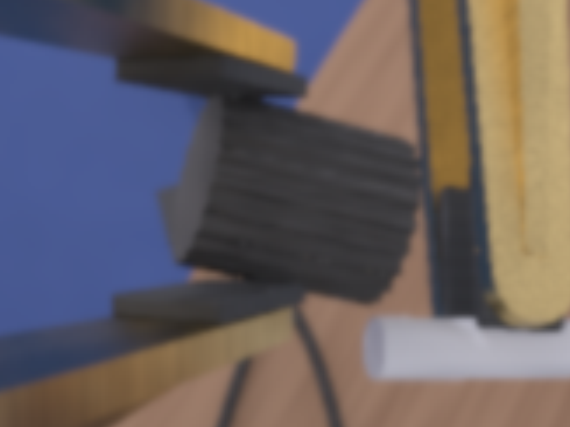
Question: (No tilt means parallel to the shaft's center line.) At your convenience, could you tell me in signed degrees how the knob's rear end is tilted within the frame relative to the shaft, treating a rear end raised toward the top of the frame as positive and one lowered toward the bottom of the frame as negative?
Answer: +9°

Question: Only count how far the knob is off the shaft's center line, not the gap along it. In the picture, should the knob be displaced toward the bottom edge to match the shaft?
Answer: Yes

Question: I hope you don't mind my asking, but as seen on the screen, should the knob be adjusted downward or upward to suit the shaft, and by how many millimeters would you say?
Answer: Downward, 14 mm

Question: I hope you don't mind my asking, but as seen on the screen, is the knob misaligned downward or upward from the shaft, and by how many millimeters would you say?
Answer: Upward, 14 mm

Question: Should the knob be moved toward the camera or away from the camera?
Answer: away from the camera

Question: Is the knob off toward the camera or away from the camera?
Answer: toward the camera

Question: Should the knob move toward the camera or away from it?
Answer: away
